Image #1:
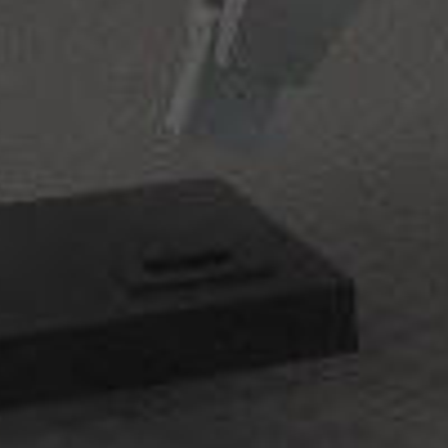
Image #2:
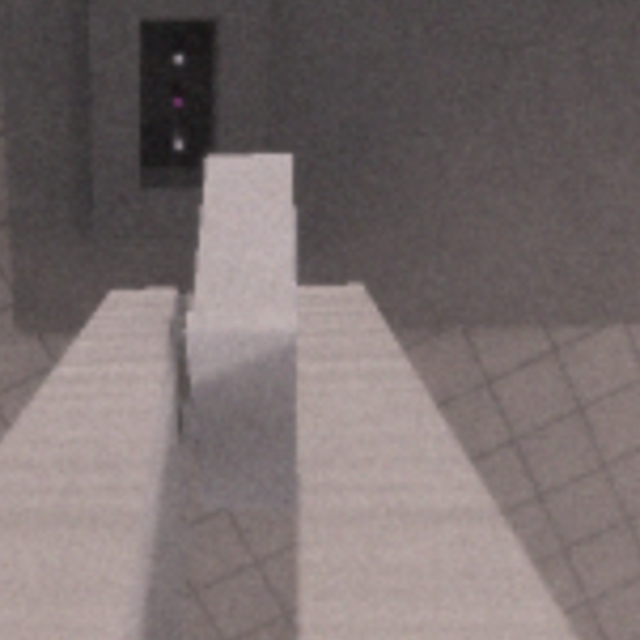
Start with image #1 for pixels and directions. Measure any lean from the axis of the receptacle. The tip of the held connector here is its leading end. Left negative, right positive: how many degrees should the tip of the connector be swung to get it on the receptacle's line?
20°
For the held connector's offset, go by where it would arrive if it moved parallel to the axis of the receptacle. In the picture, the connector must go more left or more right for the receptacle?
More left
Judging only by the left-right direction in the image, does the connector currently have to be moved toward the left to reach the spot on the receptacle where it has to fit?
Yes
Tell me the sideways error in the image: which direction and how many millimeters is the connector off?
Right, 4.7 mm
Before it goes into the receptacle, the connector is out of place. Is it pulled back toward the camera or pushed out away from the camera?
Pushed out
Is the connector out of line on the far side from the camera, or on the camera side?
On the far side from the camera, 6.9 mm.
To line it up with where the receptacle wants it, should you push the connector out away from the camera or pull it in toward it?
Pull in
